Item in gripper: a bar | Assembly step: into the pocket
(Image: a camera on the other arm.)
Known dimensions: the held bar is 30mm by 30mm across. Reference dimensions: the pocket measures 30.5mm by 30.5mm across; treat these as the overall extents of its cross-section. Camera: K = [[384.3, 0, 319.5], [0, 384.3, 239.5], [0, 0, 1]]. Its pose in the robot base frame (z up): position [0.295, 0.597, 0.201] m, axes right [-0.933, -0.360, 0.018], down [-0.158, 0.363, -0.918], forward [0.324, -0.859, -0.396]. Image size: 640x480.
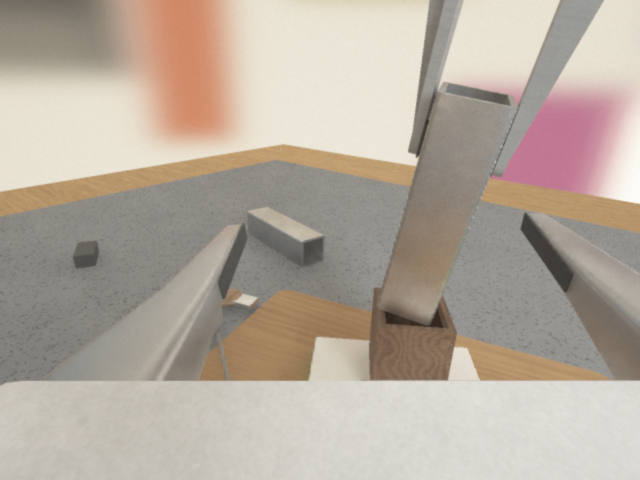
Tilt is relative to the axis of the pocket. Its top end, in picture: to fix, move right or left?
left
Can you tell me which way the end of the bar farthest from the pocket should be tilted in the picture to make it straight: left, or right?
Left
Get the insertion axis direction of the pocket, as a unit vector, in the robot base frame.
[0.00, 0.00, -1.00]
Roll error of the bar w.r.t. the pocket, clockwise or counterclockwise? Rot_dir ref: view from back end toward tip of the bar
Clockwise
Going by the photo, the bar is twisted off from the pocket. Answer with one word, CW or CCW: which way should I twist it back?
CCW
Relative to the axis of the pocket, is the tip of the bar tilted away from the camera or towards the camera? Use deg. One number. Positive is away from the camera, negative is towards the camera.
+7.7
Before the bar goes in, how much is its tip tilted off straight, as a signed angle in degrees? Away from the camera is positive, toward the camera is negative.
+7.7°
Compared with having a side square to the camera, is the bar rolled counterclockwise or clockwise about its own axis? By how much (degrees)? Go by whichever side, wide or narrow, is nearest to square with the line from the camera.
Counterclockwise, 2.2°
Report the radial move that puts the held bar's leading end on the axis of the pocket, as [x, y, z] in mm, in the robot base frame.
[-3.2, 0.3, 0.0]
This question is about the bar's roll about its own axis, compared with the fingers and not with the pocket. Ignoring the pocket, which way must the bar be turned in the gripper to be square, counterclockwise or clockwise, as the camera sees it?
It must be turned clockwise in the gripper.
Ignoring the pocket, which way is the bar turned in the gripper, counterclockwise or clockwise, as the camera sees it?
It's turned counterclockwise in the gripper.
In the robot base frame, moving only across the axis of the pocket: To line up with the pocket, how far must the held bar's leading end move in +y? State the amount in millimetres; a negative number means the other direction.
+0.3
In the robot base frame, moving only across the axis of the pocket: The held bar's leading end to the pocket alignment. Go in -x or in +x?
-x
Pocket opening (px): [411, 308]
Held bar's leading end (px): [406, 300]
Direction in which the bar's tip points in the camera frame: [-0.13, 0.83, 0.54]
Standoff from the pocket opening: 4.3 mm
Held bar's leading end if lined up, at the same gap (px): [412, 301]
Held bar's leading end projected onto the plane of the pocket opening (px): [406, 306]
